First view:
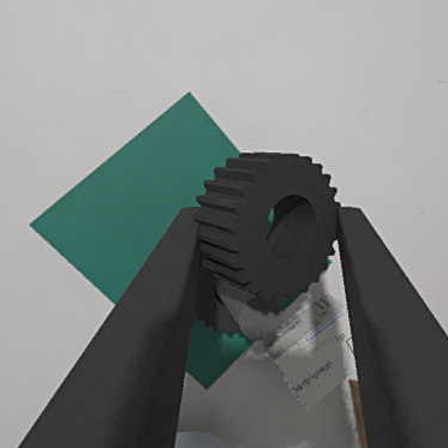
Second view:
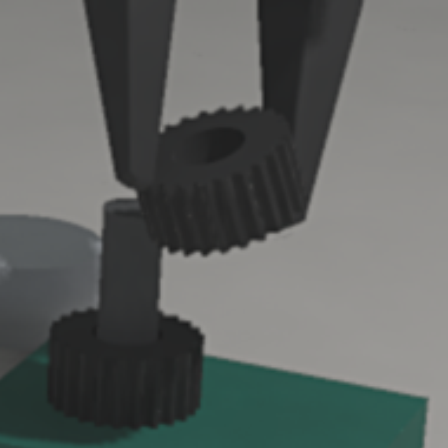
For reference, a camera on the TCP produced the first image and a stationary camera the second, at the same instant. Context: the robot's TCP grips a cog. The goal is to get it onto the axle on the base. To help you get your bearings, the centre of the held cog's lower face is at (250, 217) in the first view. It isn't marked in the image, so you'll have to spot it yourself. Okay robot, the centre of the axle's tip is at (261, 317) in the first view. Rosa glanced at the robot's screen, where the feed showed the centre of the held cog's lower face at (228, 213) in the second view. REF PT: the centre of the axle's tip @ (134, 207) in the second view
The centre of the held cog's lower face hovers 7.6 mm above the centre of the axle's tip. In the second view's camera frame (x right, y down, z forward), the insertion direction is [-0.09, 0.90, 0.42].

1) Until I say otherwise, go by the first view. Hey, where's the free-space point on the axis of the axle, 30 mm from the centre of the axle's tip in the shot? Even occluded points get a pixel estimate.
(305, 371)
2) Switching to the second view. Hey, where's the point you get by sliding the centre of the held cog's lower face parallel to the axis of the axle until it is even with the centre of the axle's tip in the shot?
(225, 249)
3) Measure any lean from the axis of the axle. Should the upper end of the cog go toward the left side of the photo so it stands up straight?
No
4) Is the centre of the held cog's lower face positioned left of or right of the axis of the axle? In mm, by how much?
19 mm right
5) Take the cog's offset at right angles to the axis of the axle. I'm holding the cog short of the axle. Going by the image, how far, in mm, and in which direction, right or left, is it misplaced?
19 mm, right
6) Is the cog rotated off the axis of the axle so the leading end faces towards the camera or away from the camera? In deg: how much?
9.7° away
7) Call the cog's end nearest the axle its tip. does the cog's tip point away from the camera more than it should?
yes
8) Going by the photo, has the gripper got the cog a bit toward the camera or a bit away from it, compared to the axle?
A bit toward the camera, 22 mm.
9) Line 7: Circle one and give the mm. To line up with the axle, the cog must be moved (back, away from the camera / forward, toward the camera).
Back, away from the camera, 22 mm
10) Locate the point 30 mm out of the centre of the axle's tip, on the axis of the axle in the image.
(141, 66)
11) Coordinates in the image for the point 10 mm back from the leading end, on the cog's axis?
(215, 169)
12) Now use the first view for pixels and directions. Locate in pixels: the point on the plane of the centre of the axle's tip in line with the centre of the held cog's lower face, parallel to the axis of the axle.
(242, 213)
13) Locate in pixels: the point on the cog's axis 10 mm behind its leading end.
(276, 224)
